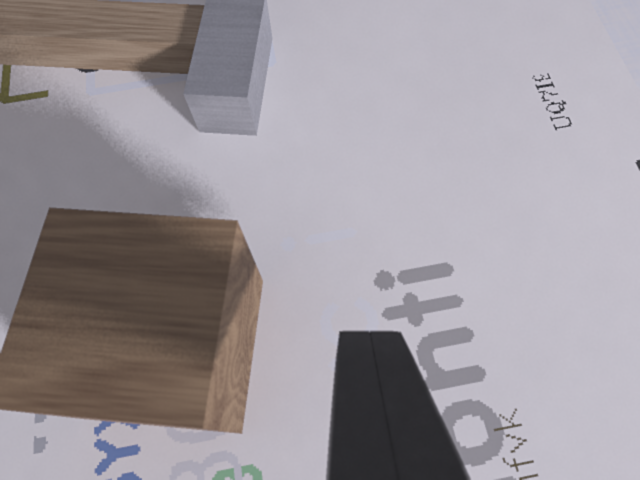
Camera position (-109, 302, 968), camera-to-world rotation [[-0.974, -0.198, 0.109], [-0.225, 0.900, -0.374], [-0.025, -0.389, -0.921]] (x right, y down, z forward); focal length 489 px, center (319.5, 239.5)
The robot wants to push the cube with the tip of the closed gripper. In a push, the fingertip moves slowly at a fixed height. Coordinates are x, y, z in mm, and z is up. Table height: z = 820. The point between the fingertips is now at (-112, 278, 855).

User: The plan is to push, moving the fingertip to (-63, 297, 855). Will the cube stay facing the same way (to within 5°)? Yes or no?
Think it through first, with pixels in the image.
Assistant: The push goes from (369, 338) to (143, 372).
In the image, it goes mostly left.
The center of mass is at (153, 330). Projected to the push's height, it's at (136, 319).
The push's line passes below the center of mass.
Pushing left, below the center of mass, turns it clockwise.
Answer: No

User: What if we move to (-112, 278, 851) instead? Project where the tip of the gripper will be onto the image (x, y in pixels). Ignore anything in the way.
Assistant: (367, 341)

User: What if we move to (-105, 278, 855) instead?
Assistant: (339, 331)

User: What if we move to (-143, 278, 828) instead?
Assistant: (474, 382)

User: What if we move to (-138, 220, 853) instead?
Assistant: (503, 156)

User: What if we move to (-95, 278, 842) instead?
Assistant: (302, 333)

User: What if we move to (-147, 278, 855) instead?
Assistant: (524, 371)
